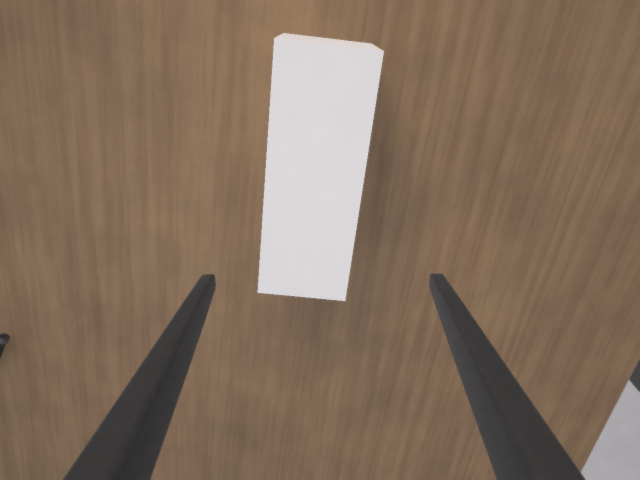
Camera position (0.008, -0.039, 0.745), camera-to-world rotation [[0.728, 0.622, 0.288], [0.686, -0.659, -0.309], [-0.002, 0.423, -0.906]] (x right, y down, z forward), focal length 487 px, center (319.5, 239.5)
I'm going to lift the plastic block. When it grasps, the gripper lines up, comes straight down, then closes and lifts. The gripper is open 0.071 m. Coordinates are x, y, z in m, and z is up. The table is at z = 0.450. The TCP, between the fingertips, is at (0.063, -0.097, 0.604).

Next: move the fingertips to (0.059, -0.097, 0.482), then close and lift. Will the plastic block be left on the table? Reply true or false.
false
